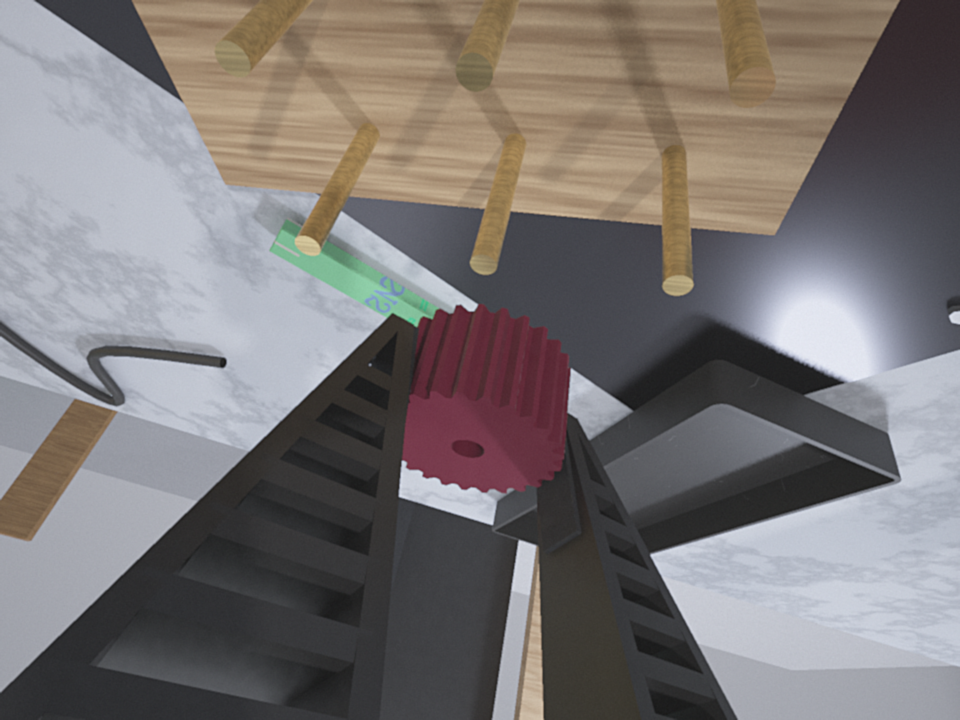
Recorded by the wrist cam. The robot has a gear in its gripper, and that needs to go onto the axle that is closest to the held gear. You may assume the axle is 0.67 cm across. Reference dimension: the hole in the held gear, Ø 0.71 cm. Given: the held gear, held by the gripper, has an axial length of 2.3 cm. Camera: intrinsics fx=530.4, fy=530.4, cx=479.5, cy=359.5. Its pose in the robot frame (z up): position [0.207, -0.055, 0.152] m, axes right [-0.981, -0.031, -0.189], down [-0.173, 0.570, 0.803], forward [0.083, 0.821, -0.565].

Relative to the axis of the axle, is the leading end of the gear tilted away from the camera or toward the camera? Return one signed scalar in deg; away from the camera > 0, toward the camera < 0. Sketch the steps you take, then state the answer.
Leading end at (486, 364)
20 mm back along its center line: (470, 438)
If it were straight, that would be at (468, 441)
The difference has a component of 3.2 px toward the camera
At about 2.1 px/mm, that's 3.2 / 2.1 = 1.5 mm
Its rear end leans asin(1.5 / 20) = 4° that way, so its leading end points away from the camera
=> +4
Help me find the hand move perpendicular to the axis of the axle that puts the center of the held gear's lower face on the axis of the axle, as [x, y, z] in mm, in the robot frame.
[5.4, -8.3, 0.0]
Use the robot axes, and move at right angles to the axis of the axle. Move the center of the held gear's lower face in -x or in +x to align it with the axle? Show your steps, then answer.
Move right ≈ -6.3 mm, along [-0.99, 0.12, 0.00]
Move away from the camera ≈ -7.7 mm, along [0.12, 0.99, 0.00]
x: -6.3 × -0.99 + -7.7 × 0.12 = 5.3 mm
=> +x
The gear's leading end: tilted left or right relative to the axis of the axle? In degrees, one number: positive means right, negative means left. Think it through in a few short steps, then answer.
Leading end at (486, 364)
20 mm back along its center line: (470, 438)
If it were straight, that would be at (468, 441)
The difference has a component of 0.4 px right
At about 4.75 px/mm, that's 0.4 / 4.75 = 0.1 mm
Its rear end leans asin(0.1 / 20) = 0° that way
=> 0
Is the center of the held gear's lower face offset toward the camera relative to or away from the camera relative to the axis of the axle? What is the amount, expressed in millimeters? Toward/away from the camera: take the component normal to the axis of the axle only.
Away, 7.7 mm
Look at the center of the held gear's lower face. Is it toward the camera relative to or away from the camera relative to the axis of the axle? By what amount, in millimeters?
Away, 7.7 mm
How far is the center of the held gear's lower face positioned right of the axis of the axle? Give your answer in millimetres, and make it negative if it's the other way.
+6.3
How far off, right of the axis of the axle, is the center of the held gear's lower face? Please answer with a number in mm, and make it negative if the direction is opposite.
+6.3
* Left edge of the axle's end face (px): (470, 261)
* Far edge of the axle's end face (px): (481, 274)
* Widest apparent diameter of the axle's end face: 27 px
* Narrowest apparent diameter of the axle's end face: 19 px
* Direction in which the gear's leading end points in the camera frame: [0.17, -0.76, 0.63]
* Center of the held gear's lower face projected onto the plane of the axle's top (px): (502, 291)
